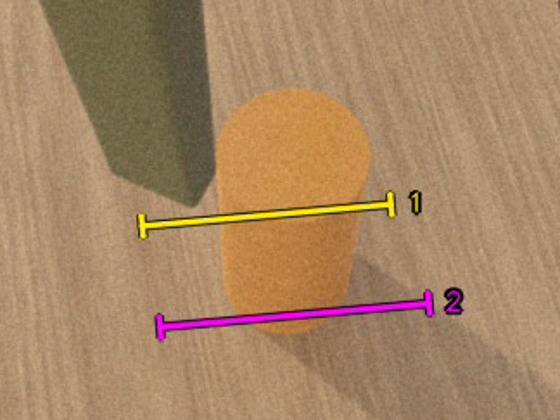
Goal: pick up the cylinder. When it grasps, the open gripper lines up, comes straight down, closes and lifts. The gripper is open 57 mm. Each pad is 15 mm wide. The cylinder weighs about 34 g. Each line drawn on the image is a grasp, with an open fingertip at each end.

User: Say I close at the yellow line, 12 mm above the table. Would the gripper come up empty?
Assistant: No.
